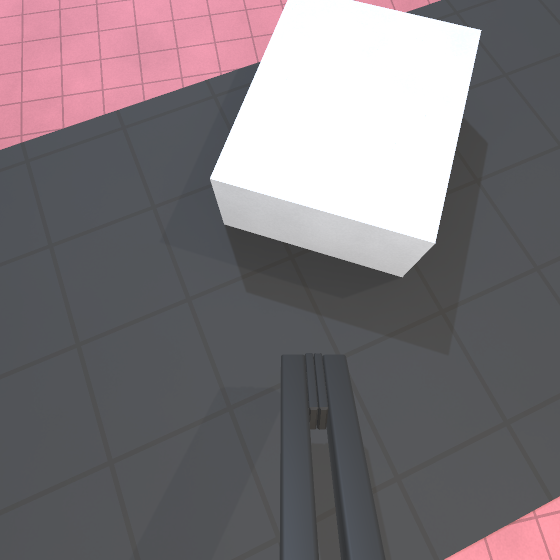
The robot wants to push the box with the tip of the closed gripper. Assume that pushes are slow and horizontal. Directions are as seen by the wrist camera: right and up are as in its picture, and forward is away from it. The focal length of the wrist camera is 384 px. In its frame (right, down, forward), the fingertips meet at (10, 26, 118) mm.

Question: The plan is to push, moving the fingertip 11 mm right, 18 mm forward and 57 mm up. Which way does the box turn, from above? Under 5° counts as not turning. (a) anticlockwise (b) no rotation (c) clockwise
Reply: b

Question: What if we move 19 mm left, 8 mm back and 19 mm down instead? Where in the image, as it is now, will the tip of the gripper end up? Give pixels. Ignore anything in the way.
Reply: (249, 433)
